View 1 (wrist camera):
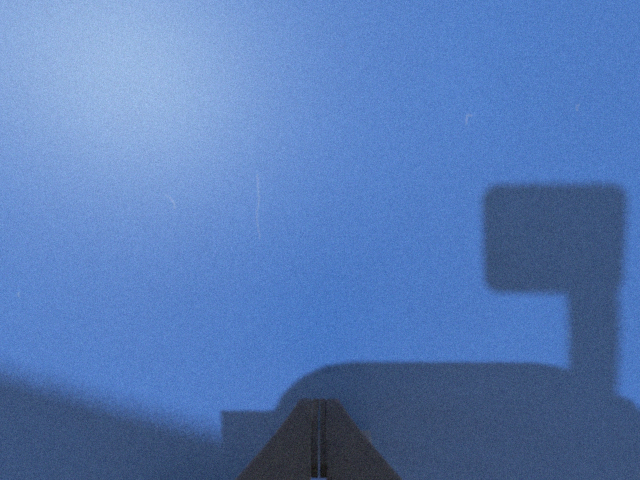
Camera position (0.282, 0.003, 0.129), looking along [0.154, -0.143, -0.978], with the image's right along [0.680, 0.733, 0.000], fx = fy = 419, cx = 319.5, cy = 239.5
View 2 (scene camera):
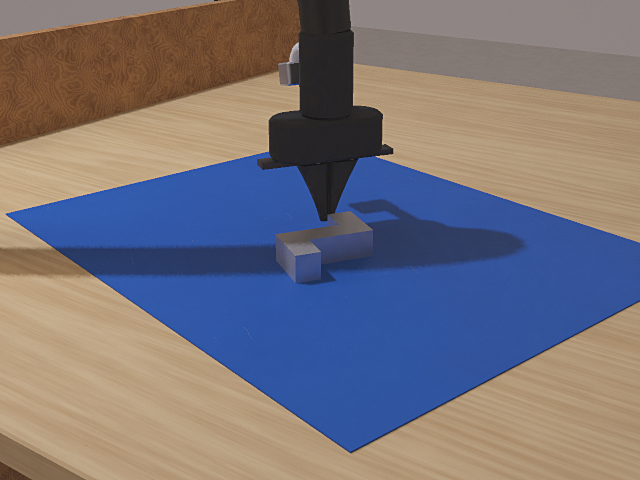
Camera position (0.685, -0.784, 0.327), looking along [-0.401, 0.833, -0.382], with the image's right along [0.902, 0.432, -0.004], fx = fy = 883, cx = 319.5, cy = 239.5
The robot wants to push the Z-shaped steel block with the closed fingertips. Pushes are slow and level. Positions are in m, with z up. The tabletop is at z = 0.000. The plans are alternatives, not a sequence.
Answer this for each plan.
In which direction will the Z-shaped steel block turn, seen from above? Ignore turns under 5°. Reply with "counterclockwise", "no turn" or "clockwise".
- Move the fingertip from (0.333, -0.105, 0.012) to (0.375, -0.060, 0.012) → clockwise
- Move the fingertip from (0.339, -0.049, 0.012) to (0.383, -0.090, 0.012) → clockwise
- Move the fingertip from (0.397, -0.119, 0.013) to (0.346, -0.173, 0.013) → clockwise
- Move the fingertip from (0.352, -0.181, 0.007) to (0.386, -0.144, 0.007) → counterclockwise
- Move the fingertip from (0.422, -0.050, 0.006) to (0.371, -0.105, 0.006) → no turn
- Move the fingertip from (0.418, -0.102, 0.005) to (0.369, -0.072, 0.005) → counterclockwise
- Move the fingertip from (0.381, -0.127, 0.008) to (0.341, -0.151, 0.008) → clockwise
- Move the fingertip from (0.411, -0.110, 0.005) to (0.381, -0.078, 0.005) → counterclockwise
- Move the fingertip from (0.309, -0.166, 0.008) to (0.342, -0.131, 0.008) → no turn
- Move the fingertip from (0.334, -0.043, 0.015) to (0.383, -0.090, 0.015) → clockwise
